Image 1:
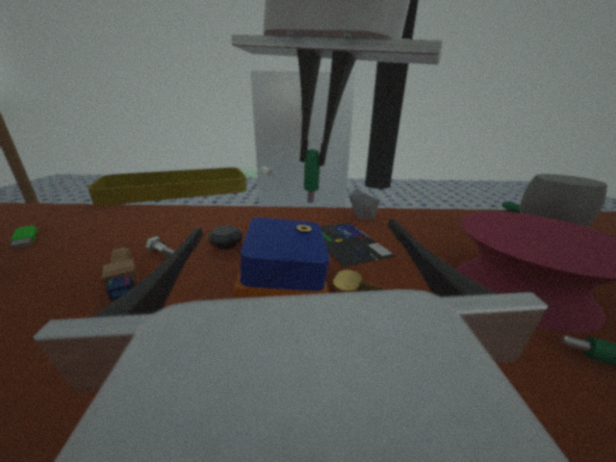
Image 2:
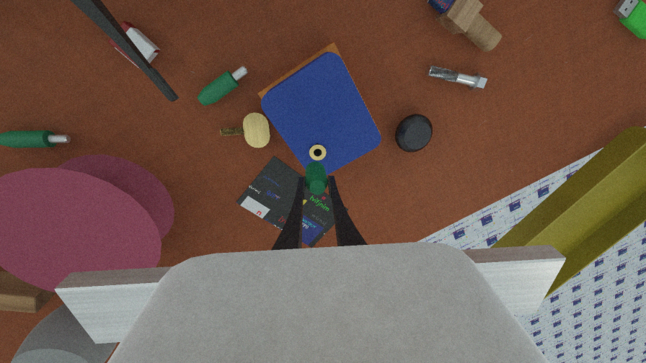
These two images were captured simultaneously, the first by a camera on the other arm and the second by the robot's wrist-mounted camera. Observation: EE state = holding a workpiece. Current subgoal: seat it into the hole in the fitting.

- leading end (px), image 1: [310, 202]
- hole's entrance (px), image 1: [304, 228]
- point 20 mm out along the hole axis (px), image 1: [307, 204]
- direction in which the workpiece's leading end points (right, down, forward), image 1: [-0.04, 0.86, 0.52]
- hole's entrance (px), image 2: [317, 152]
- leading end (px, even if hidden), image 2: [314, 165]
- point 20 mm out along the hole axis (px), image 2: [318, 164]
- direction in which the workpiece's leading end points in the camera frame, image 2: [-0.08, -0.33, 0.94]
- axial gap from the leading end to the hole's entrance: 22.8 mm
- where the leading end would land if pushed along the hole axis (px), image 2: [314, 152]
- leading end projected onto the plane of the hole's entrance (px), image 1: [306, 229]
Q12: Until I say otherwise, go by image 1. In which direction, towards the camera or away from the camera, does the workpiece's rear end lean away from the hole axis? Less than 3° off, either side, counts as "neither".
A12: towards
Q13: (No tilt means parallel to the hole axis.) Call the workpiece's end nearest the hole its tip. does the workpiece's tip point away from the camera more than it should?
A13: yes
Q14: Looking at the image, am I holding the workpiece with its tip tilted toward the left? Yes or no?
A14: No
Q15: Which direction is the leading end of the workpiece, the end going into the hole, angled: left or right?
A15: right
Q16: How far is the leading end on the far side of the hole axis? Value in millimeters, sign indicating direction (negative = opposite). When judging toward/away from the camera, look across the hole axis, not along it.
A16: -1.3
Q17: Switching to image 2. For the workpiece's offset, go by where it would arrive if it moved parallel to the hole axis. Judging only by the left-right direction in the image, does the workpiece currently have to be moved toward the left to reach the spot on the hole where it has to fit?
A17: No
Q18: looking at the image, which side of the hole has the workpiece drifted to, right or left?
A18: left
